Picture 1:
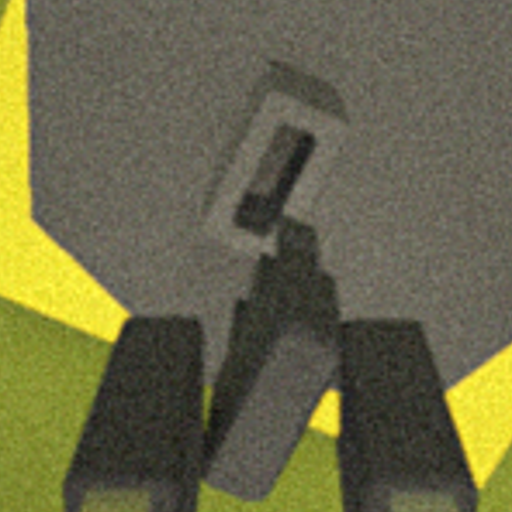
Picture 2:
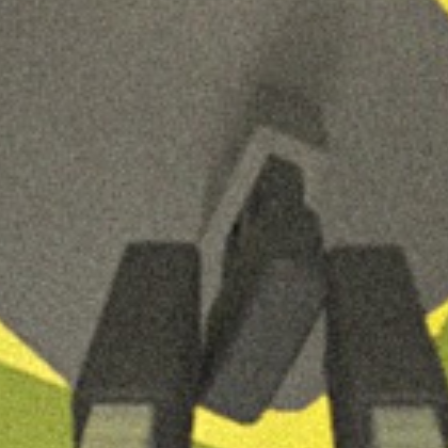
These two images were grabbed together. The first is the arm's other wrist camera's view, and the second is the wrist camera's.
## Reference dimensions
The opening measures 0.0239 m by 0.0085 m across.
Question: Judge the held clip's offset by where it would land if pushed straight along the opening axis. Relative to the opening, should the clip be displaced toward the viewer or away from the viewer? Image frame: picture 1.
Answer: Toward the viewer
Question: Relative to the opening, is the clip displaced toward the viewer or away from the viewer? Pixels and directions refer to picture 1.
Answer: Away from the viewer
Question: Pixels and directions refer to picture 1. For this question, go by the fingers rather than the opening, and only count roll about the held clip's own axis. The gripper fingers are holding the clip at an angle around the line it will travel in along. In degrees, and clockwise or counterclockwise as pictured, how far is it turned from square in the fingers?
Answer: 25 degrees, clockwise
